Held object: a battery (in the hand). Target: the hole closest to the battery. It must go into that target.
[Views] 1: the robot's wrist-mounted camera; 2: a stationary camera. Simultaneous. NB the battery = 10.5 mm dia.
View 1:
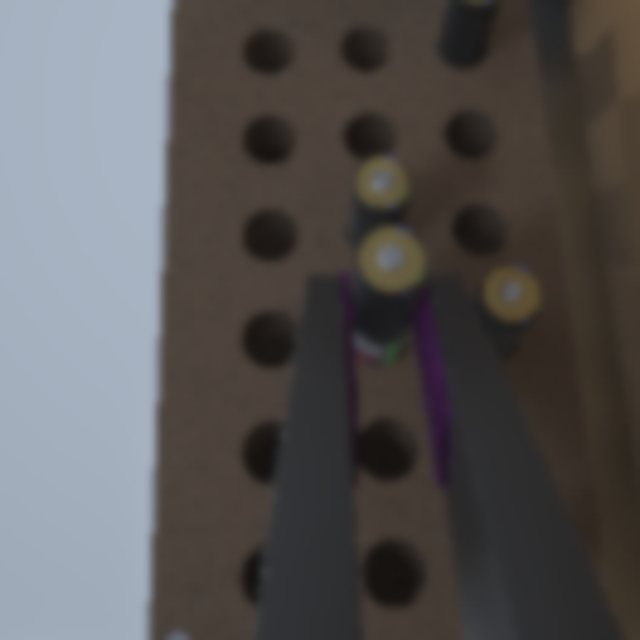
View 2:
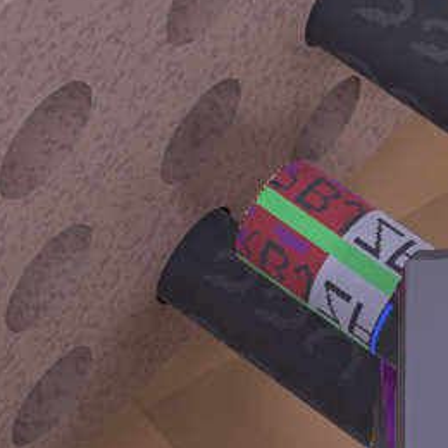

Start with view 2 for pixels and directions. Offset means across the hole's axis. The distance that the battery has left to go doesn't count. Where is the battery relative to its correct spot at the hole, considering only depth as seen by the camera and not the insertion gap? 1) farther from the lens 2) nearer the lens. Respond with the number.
2

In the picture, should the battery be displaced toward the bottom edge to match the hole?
No

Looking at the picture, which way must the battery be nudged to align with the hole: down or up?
Up

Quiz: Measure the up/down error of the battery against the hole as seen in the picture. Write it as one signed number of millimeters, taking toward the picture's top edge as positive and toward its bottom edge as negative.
-2.0 mm
